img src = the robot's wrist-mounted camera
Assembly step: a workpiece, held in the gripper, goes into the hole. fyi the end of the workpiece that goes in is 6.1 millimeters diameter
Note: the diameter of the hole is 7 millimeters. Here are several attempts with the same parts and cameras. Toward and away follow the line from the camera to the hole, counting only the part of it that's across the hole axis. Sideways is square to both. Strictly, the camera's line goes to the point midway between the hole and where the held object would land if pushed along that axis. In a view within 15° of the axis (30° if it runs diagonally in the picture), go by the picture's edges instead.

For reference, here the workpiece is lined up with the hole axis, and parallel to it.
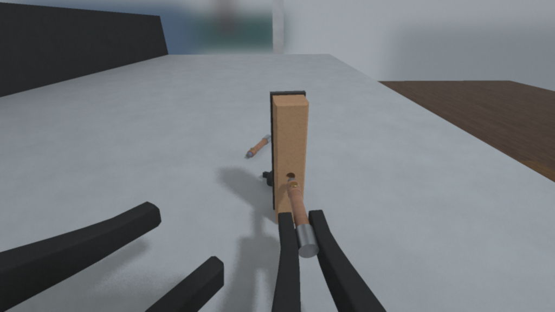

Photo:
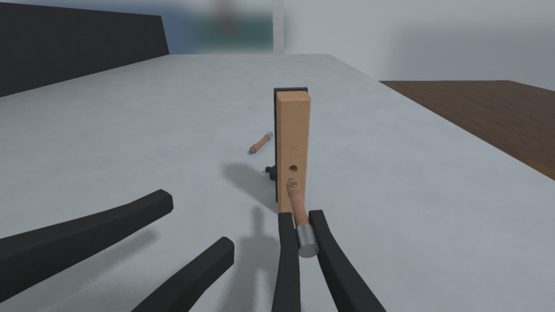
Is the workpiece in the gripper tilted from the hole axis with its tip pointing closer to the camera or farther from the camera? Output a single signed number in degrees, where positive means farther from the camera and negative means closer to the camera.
0

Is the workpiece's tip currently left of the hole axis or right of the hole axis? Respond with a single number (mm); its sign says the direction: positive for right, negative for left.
-3.4

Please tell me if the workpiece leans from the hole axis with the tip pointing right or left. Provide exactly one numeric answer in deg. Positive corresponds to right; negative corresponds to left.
0
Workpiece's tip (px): (291, 181)

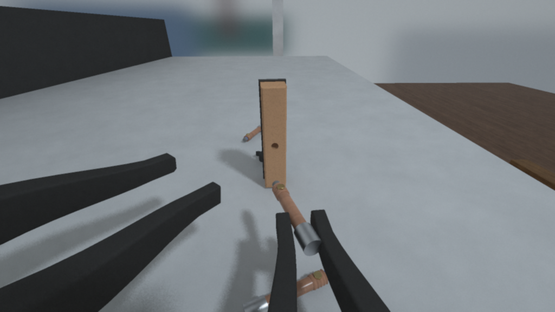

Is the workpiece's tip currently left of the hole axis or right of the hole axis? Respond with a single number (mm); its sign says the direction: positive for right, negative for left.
-3.6

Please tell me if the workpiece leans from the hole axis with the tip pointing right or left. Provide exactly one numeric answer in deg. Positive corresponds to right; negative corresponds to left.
-14
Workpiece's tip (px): (276, 183)

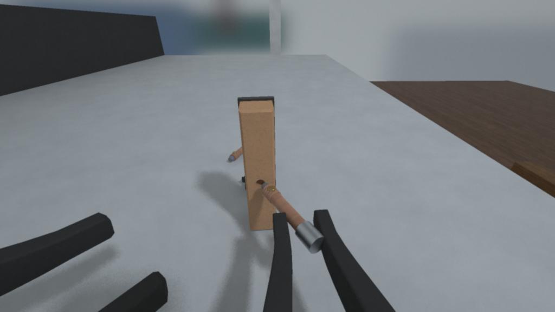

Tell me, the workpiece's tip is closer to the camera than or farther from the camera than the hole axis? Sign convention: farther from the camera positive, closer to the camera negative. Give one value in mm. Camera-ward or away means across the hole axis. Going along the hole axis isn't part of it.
-1.8

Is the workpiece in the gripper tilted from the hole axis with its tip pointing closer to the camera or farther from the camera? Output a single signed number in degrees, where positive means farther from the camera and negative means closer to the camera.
1

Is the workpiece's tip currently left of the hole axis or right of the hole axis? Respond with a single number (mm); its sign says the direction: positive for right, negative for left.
3.2

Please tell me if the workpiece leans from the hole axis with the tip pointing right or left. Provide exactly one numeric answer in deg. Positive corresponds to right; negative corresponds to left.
-25
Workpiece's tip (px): (265, 186)

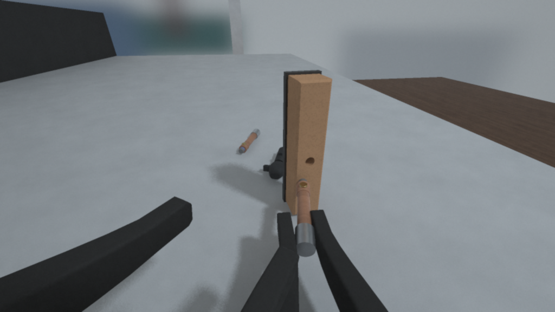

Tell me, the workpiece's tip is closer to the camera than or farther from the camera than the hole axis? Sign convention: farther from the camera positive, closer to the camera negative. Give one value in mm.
10.7

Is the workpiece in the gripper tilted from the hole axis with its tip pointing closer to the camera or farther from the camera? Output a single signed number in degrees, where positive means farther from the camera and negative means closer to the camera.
12

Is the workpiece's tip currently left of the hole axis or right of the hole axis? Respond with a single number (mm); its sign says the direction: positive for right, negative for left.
-12.6

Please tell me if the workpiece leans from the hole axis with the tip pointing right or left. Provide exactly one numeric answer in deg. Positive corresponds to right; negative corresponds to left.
16
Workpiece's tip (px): (302, 181)

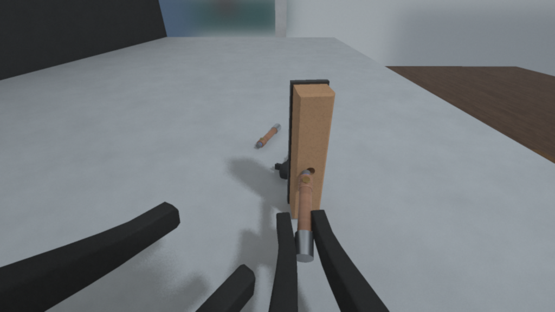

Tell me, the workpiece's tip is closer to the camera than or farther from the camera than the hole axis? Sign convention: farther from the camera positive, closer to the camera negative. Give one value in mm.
-1.0

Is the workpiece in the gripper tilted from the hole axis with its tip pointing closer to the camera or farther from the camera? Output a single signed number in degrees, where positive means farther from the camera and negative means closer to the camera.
-7

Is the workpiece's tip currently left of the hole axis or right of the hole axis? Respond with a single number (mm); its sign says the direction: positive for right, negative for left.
-3.1

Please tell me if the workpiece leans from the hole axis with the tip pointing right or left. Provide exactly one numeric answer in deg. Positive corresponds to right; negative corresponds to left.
14
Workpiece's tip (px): (305, 172)
